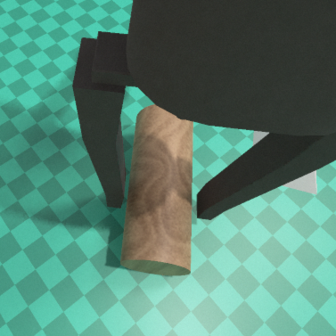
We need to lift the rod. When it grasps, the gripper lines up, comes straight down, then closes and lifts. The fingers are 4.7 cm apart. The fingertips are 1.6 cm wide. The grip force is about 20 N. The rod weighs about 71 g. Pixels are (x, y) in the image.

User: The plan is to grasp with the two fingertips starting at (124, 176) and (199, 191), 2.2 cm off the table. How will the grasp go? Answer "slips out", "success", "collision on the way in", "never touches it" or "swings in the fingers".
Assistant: success
